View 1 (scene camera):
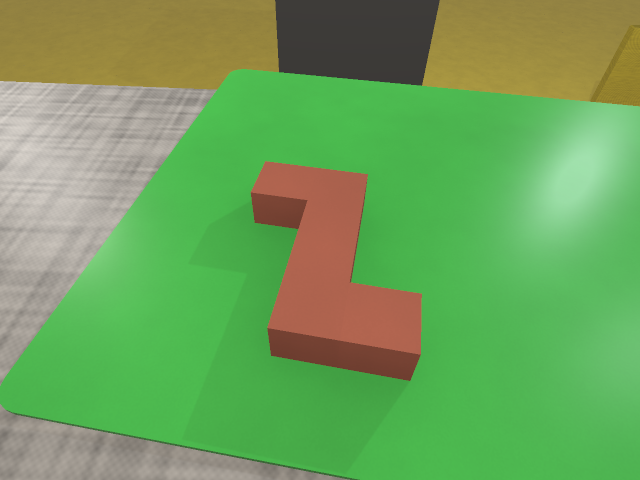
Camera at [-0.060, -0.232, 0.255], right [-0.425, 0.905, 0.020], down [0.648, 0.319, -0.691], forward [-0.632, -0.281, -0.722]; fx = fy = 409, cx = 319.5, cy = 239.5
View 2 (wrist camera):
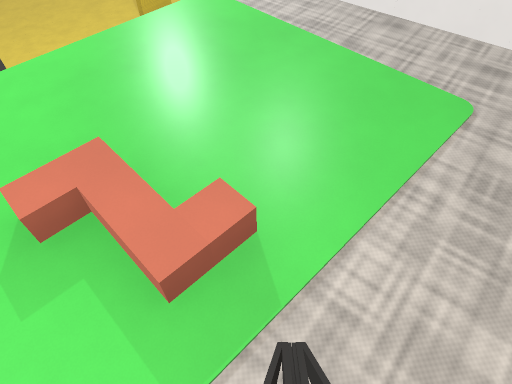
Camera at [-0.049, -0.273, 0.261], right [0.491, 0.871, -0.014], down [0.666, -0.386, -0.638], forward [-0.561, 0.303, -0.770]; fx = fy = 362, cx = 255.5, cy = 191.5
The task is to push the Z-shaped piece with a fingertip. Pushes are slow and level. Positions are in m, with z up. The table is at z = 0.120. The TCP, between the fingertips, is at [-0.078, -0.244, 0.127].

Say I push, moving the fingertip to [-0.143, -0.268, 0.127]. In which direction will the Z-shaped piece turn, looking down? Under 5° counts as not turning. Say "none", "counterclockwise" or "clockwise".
none

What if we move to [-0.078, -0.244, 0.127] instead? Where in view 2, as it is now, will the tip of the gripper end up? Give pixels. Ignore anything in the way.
[291, 348]
